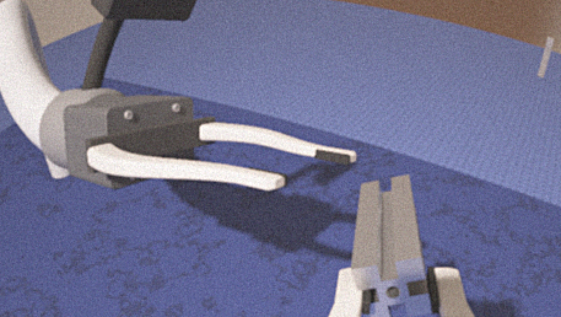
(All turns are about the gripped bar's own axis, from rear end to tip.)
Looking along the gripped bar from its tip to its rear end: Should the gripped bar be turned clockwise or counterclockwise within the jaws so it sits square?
counterclockwise
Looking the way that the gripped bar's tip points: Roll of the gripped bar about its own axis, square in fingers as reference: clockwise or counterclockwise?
counterclockwise
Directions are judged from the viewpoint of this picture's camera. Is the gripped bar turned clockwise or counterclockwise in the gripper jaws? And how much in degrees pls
counterclockwise, 12°
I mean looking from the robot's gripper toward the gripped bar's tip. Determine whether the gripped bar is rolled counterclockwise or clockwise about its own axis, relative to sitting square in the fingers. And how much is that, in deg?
counterclockwise, 12°
